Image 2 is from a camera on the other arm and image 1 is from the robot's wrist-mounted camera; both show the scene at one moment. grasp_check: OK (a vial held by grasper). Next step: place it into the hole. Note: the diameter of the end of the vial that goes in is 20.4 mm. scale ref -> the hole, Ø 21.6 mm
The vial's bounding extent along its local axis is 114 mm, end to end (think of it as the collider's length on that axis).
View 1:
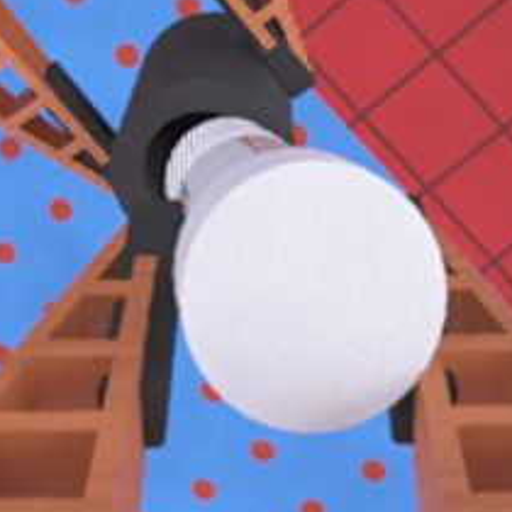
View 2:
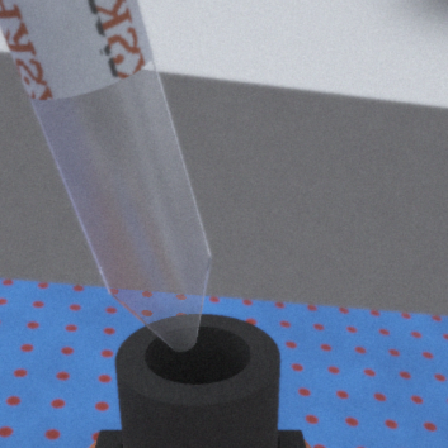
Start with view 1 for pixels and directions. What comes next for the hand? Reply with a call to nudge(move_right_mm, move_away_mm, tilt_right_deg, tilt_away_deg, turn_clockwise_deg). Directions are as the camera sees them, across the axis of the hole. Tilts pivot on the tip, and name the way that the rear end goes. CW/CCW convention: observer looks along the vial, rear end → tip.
nudge(-3.0, 0.9, -5, 14, 0)
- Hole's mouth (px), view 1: (203, 168)
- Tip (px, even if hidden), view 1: (220, 169)
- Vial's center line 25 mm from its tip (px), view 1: (232, 185)
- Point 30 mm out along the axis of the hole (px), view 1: (194, 233)
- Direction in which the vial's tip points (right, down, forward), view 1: [-0.11, 0.06, 0.99]
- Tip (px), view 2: (183, 343)
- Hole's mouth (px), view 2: (197, 353)
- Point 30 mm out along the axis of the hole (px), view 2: (194, 214)
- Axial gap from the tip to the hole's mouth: 2 mm
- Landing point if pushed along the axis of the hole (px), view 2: (184, 349)
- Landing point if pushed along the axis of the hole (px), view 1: (220, 166)

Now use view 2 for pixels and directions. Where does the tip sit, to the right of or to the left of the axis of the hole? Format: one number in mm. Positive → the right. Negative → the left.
-3

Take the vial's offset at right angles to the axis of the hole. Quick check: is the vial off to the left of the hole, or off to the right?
It's off to the left.
